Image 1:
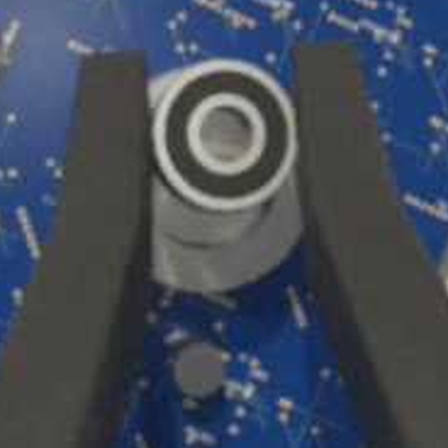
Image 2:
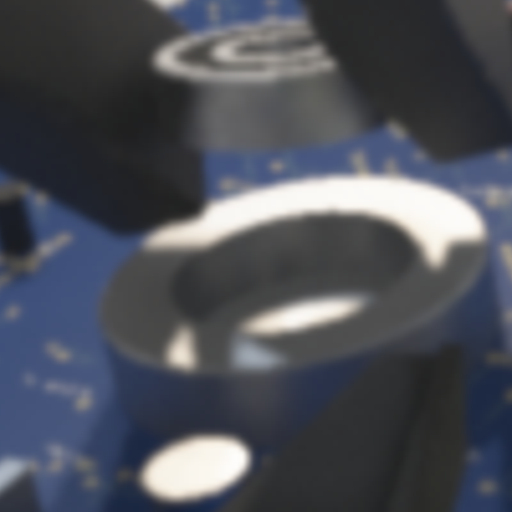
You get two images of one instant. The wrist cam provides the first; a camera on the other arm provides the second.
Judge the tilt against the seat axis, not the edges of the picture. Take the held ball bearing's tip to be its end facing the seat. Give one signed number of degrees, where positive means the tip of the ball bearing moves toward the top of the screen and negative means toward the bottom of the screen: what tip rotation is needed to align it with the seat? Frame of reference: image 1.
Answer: 11
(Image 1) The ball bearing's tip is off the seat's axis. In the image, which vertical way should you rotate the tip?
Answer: Up
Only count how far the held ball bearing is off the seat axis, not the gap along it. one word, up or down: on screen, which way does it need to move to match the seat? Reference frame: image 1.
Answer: down
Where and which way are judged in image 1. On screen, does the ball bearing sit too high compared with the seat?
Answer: Yes
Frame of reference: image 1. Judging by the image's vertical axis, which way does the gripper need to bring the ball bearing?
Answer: Down
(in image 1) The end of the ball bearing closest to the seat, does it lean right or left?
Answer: It leans left.
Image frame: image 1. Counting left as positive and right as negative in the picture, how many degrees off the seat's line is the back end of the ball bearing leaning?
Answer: -2°
